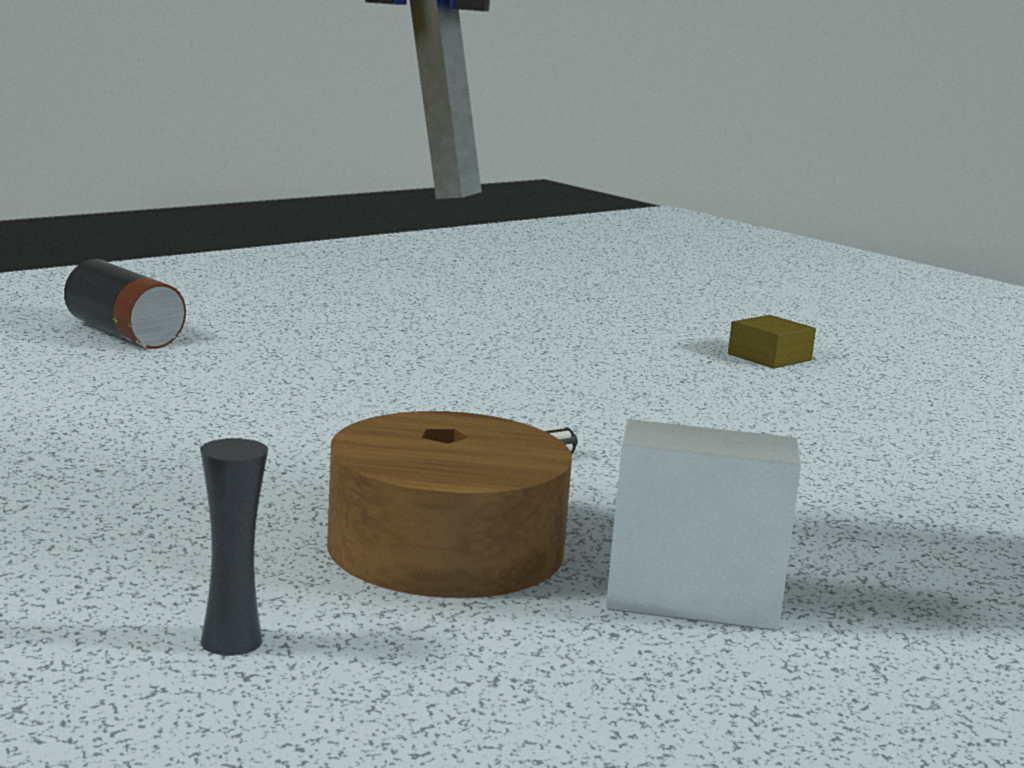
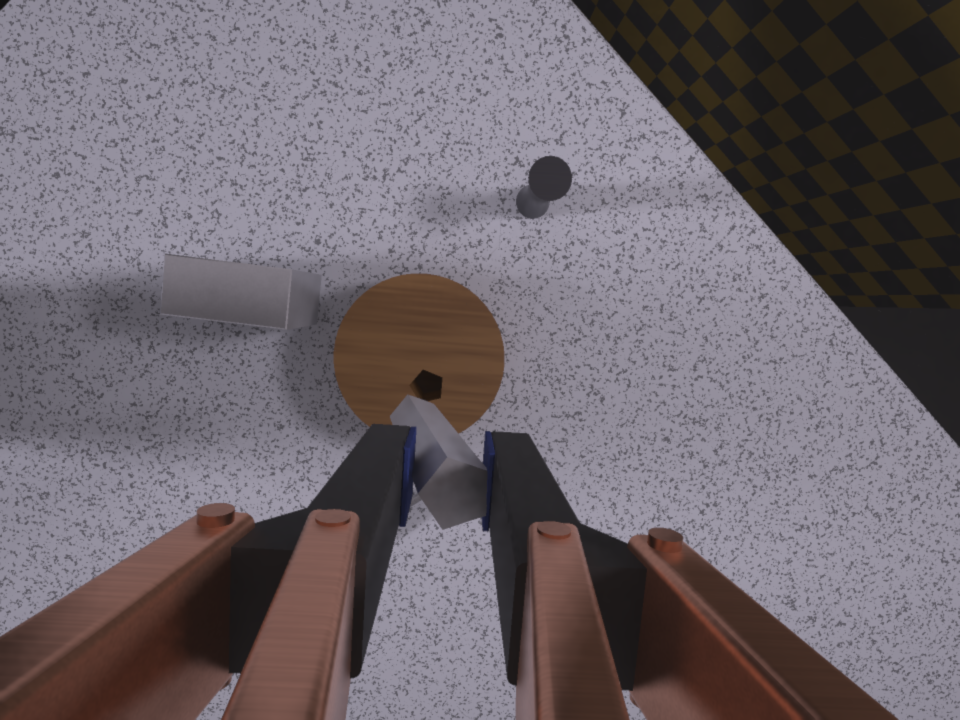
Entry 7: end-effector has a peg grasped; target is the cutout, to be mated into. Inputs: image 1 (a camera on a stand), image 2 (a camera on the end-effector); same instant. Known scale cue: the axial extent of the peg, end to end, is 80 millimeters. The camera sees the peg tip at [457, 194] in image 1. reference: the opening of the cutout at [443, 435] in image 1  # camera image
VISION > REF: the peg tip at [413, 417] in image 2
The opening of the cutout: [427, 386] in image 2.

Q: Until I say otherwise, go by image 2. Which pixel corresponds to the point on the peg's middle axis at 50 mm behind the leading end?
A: [435, 455]
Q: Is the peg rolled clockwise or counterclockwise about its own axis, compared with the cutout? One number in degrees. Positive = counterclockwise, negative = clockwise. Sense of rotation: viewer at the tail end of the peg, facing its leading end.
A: 1
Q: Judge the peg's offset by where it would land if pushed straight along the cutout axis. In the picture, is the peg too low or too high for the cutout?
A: It's too high in the picture.
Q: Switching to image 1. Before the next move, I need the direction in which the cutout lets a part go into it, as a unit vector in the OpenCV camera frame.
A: [-0.07, 0.95, 0.29]
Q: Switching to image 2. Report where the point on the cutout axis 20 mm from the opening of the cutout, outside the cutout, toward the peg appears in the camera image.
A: [424, 393]
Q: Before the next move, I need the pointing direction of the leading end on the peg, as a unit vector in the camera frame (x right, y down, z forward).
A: [-0.22, -0.10, 0.97]
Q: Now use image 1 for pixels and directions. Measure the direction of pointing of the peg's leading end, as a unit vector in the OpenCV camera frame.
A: [0.12, 0.95, 0.28]
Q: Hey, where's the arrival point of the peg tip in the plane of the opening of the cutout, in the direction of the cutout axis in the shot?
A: [443, 437]
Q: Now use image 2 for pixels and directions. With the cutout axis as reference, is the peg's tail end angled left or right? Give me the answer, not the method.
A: right
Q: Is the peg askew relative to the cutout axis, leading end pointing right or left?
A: left
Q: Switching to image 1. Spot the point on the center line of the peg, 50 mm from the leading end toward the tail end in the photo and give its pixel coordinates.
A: [437, 40]
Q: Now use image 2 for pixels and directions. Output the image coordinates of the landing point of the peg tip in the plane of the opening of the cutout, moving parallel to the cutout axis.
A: [427, 381]
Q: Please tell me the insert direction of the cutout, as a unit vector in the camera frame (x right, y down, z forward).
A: [-0.04, -0.10, 0.99]
